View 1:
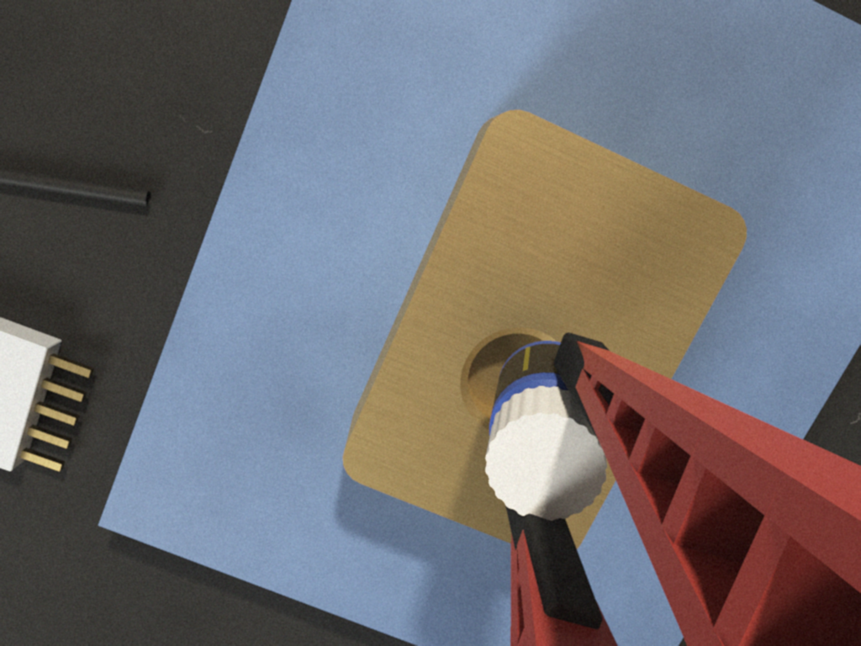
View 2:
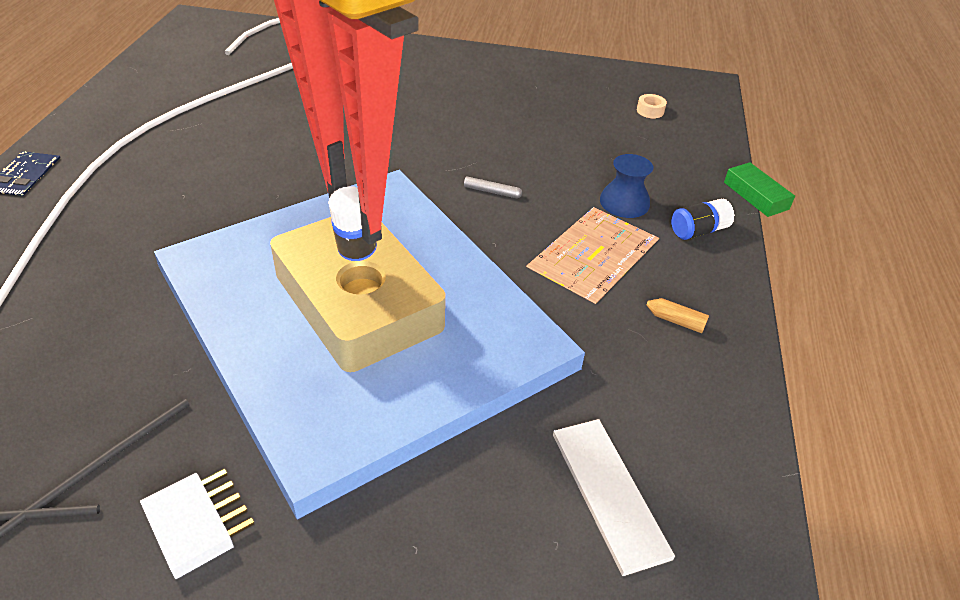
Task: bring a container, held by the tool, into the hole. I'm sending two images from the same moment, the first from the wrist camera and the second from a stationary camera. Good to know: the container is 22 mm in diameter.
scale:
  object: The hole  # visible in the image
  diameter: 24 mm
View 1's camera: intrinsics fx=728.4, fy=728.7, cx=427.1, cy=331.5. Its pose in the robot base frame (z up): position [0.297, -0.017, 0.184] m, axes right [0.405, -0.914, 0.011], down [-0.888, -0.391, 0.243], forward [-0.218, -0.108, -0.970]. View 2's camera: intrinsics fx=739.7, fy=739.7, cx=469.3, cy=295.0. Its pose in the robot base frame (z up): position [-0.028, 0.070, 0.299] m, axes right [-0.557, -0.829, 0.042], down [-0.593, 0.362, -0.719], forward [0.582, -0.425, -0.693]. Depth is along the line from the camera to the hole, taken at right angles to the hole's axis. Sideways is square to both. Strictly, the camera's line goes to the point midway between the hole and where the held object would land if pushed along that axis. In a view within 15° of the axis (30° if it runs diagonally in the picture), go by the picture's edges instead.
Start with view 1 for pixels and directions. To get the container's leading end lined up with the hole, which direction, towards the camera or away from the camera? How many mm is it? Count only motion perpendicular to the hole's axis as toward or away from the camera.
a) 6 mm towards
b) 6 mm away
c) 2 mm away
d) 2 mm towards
c
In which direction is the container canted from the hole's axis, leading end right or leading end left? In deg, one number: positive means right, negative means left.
11
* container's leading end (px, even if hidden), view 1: (548, 384)
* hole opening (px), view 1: (517, 382)
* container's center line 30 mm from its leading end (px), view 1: (546, 445)
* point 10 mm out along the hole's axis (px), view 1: (522, 396)
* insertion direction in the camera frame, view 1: [-0.01, -0.24, 0.97]
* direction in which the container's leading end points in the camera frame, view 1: [0.17, -0.31, 0.94]
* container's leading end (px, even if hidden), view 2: (357, 247)
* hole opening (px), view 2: (361, 277)
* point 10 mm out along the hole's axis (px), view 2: (359, 264)
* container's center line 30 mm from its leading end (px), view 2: (350, 211)
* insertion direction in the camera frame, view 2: [-0.04, 0.72, 0.69]
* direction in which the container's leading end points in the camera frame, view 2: [-0.01, 0.57, 0.82]
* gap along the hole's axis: 16 mm
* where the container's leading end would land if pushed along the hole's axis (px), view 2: (359, 269)
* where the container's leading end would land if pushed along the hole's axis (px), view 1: (536, 363)
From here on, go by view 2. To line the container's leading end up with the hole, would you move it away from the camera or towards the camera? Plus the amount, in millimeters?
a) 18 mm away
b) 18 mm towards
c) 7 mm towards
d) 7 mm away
c
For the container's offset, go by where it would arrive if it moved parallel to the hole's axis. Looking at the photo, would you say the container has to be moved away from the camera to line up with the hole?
No
